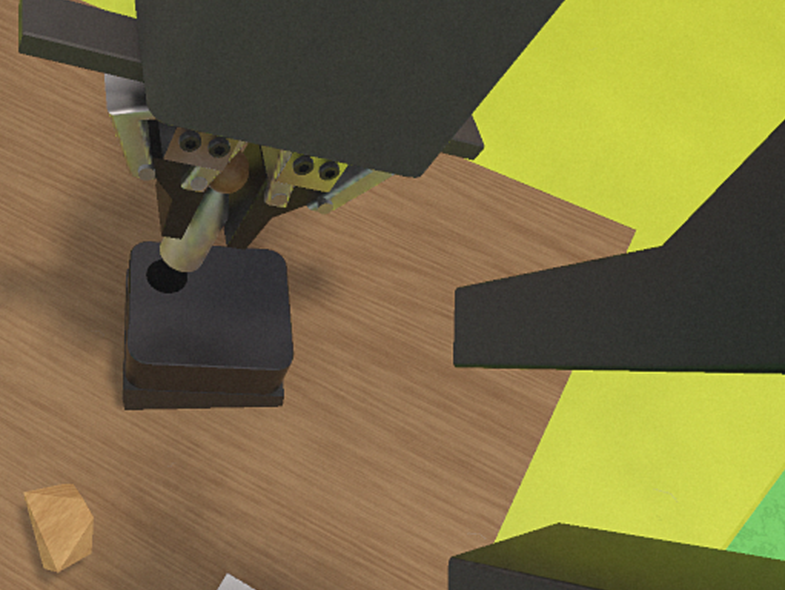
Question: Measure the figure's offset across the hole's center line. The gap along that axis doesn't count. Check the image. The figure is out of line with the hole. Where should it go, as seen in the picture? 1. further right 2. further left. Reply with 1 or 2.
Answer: 2

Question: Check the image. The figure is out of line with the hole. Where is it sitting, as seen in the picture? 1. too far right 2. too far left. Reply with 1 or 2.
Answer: 1

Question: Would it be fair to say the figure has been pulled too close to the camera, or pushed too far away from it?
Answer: pulled

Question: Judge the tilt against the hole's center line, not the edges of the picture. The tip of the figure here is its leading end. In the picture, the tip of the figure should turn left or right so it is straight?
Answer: right

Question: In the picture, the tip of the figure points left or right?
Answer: left

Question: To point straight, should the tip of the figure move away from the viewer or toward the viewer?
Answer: away
